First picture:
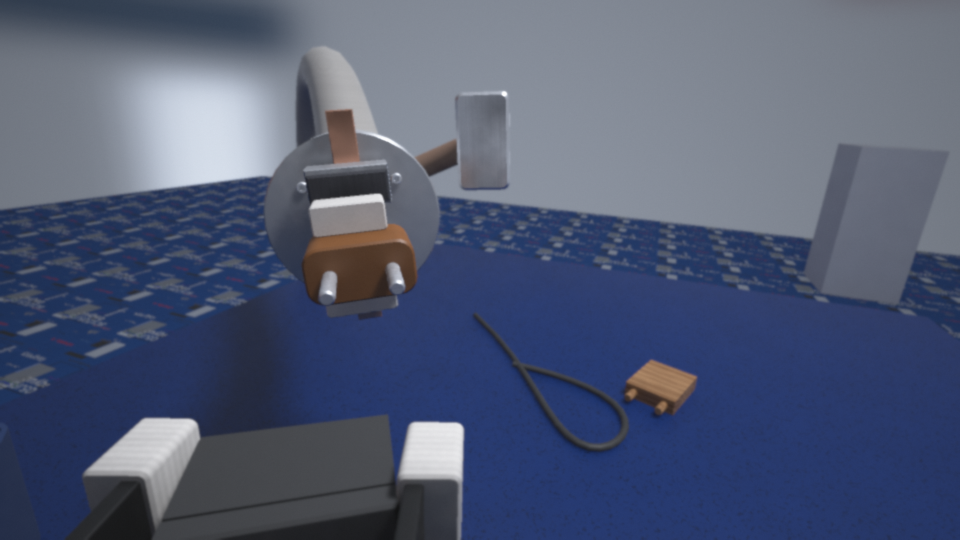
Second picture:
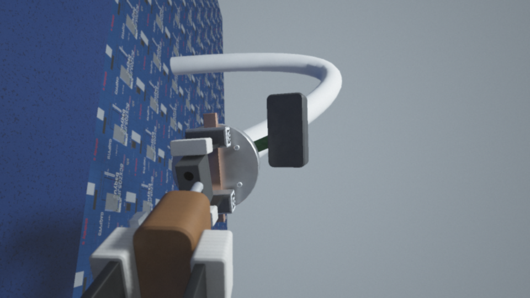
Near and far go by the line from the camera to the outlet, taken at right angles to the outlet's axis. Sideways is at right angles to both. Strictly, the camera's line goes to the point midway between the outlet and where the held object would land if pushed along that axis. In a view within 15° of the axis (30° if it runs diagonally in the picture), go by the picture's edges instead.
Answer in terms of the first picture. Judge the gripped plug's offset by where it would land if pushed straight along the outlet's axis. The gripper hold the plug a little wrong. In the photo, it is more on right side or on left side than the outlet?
Right side
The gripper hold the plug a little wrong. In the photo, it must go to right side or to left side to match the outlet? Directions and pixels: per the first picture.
Left side
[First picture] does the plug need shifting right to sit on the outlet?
no
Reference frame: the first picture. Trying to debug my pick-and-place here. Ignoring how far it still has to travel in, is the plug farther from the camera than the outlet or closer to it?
Closer
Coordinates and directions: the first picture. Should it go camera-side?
No.
